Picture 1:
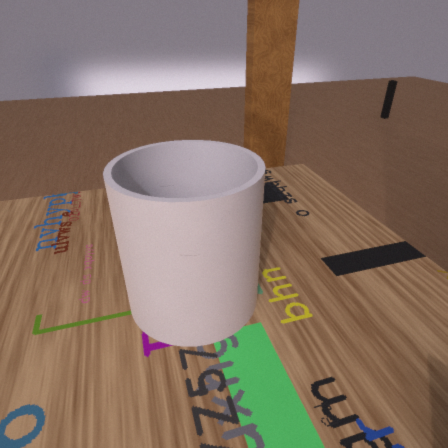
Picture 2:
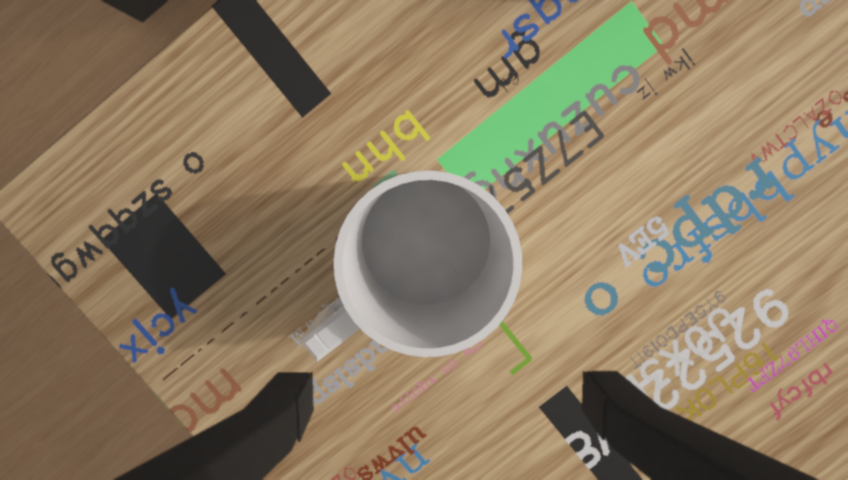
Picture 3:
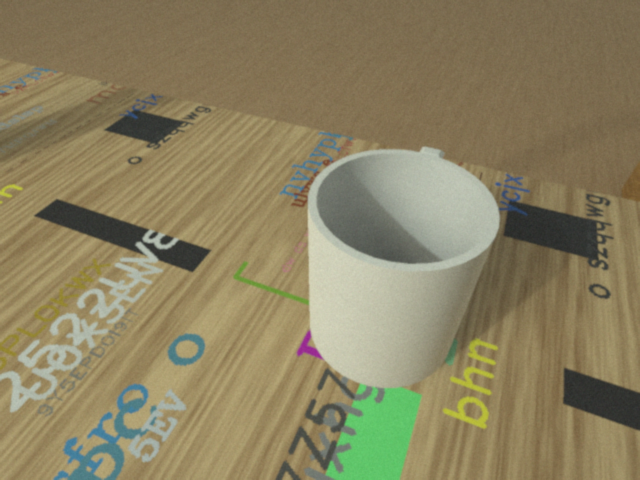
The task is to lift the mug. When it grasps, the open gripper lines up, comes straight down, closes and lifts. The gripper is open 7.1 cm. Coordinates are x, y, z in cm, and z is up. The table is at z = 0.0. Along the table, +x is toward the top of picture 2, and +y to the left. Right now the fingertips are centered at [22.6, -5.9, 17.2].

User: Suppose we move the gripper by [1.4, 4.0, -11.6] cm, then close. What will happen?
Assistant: It's held firmly, and lifts cleanly.
